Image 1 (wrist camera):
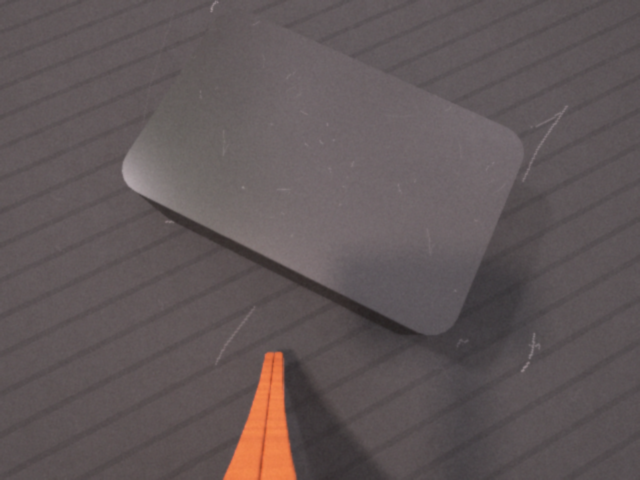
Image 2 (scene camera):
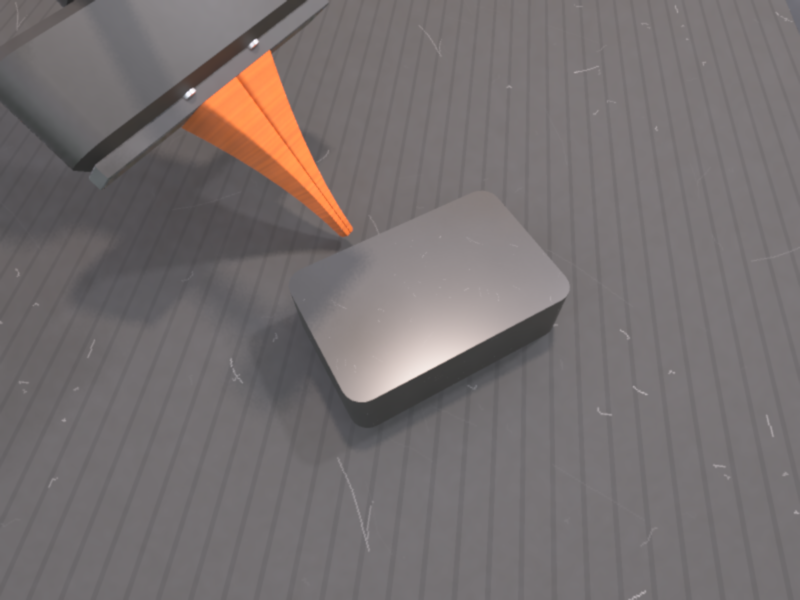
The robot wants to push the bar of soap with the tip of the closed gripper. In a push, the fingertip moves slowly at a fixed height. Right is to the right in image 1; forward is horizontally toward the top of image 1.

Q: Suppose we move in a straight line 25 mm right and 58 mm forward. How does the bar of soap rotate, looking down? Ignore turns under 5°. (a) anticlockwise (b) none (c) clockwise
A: a
